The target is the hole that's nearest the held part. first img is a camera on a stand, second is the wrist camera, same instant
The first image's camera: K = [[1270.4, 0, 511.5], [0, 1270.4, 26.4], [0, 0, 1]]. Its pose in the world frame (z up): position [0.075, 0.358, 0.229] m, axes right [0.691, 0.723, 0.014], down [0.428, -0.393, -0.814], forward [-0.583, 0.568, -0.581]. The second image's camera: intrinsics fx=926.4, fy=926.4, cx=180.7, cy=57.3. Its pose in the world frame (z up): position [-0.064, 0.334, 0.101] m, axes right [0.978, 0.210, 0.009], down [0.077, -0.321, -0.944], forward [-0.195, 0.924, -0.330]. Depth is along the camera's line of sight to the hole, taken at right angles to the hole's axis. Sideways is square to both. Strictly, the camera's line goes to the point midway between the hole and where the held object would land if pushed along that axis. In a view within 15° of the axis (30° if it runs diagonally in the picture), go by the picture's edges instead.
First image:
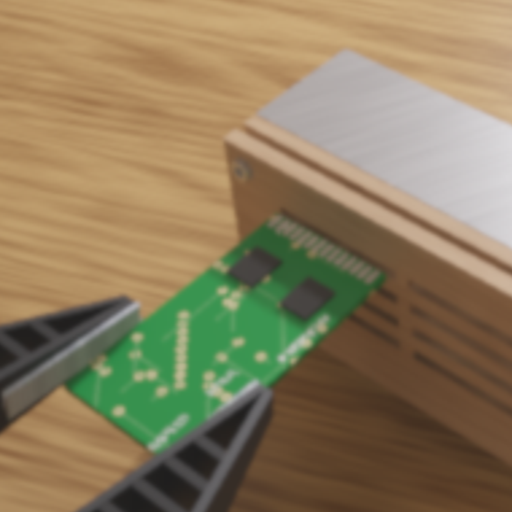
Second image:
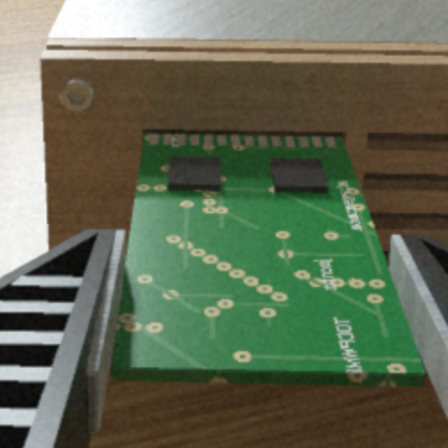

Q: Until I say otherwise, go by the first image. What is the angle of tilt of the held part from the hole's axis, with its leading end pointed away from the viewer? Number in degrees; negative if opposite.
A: 0

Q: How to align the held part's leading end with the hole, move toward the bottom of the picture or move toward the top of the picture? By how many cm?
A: Down, 0.05 cm
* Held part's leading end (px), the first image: (331, 245)
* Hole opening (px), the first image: (336, 243)
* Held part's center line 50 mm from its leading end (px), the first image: (139, 410)
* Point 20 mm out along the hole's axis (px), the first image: (267, 303)
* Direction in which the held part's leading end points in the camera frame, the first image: [0.58, -0.47, 0.67]
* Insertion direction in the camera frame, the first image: [0.58, -0.47, 0.67]
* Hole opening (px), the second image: (243, 139)
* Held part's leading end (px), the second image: (242, 139)
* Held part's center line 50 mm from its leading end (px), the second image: (264, 347)
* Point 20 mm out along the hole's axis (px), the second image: (250, 201)
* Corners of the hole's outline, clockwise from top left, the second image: (141, 128), (346, 132), (345, 149), (141, 146)
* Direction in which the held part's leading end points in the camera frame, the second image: [0.02, -0.33, 0.94]
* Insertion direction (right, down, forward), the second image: [0.02, -0.33, 0.94]
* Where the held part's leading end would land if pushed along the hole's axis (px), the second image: (242, 135)
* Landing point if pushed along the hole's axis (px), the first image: (335, 240)
